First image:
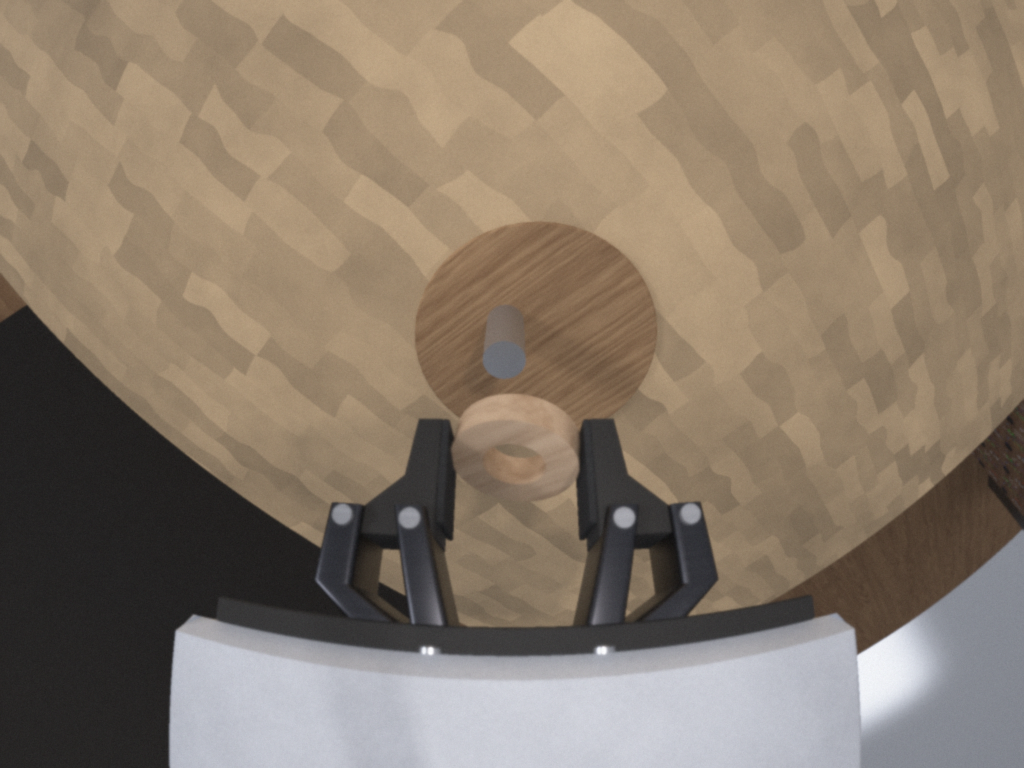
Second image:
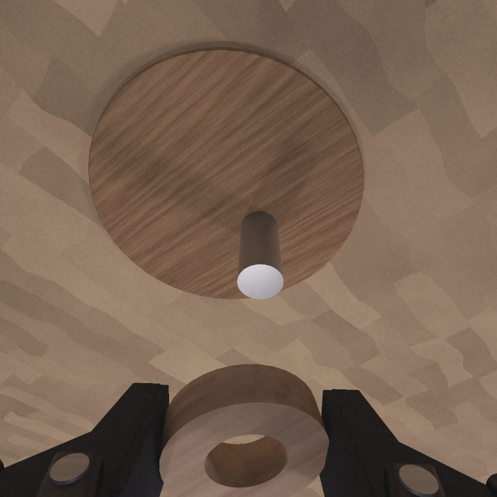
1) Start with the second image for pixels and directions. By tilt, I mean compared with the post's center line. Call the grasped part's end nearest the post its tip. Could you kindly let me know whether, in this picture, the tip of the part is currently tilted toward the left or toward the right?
The tip is tilted toward the left.
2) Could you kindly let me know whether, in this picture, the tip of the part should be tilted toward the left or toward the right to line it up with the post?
The tip should be tilted toward the right.
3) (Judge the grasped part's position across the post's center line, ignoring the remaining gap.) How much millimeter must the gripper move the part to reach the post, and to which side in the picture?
4 mm to the right
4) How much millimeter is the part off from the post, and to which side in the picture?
4 mm to the left
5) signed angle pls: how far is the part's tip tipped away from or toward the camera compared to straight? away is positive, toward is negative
+10°
